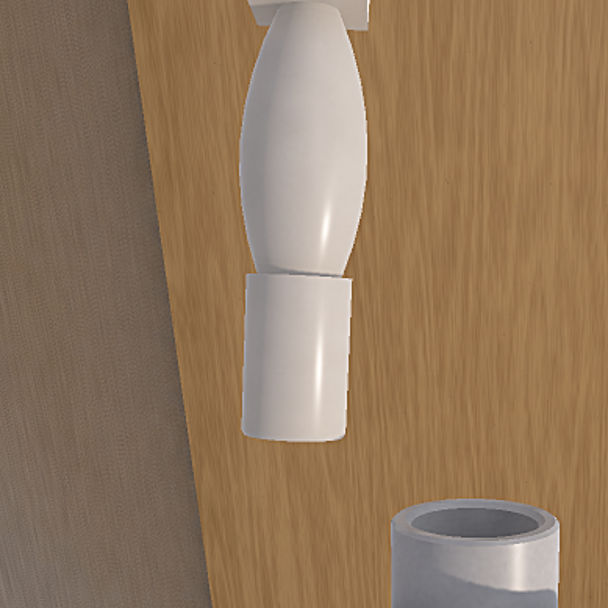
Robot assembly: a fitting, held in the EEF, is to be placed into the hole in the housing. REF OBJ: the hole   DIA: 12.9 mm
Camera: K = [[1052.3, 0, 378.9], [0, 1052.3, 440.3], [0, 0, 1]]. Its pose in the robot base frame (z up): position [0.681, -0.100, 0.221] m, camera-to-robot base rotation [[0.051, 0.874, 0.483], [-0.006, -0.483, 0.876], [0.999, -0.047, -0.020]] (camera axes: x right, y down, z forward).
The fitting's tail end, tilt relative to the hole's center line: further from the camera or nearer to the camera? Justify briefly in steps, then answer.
If it were straight, the fitting would be seen about 79° from end-on
It's seen about 83° from end-on
Its tail end leans 83 - 79 = 4° further from the camera, so its tip points nearer to the camera
=> further
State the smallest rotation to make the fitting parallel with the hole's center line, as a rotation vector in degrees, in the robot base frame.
[-1, -3, 4]
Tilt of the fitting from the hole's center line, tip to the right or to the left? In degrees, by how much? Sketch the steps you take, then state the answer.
Tip at (293, 435)
30 mm back along its center line: (303, 154)
If it were straight, that would be at (286, 151)
The difference has a component of 15.8 px to the right
At about 9.54 px/mm, that's 15.8 / 9.54 = 1.7 mm
Its tail end leans asin(1.7 / 30) = 3° that way, so its tip points to the left
=> 3 degrees left
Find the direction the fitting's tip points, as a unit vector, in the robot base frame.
[0.92, -0.37, -0.10]
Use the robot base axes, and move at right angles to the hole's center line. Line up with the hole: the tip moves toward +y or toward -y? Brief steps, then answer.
Move to the right ≈ 19.0 mm, along [0.04, 0.00, 1.00]
Move further from the camera ≈ -9.9 mm, along [0.31, 0.95, -0.01]
y: 19.0 × 0.0 + -9.9 × 0.95 = -9.4 mm
=> -y
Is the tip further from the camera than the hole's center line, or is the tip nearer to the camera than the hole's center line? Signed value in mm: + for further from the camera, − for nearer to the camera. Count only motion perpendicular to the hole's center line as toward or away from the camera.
9.9
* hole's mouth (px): (474, 518)
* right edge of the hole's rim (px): (538, 517)
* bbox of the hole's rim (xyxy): [411, 502, 539, 535]
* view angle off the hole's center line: 75 degrees
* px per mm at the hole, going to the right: 9.9
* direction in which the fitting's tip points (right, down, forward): [-0.05, 0.99, 0.12]
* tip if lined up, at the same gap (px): (475, 451)
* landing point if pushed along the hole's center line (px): (295, 496)
